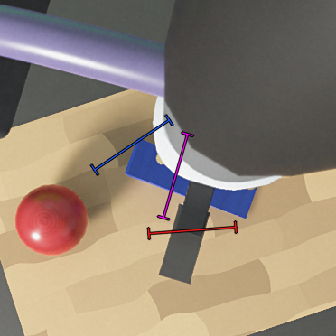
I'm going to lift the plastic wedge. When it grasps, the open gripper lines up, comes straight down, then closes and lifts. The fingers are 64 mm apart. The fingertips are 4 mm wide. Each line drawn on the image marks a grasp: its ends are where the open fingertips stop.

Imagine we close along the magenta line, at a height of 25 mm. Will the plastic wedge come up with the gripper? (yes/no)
yes
